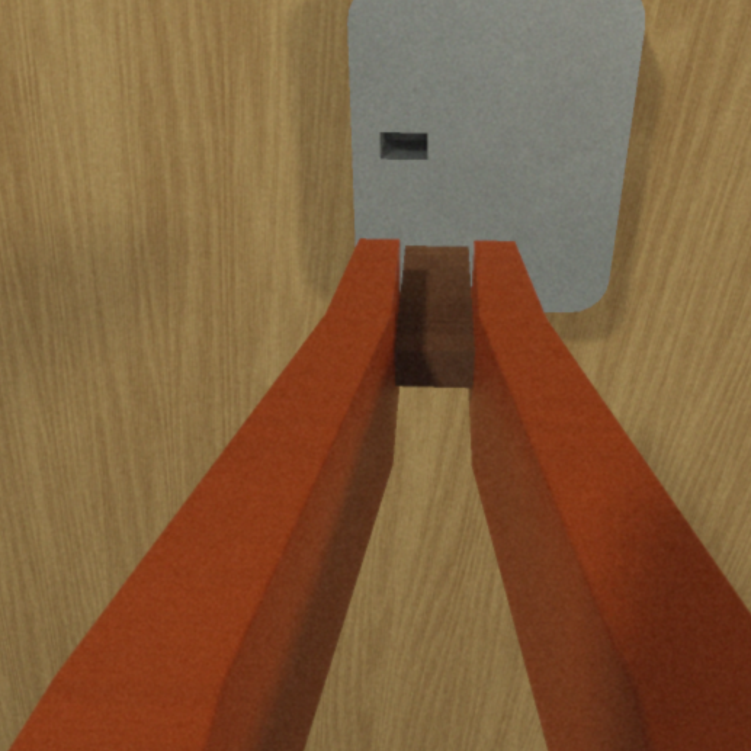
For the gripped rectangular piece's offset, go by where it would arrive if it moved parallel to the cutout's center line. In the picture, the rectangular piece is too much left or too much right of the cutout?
Too much right

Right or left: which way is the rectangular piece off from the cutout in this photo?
It's off to the right.
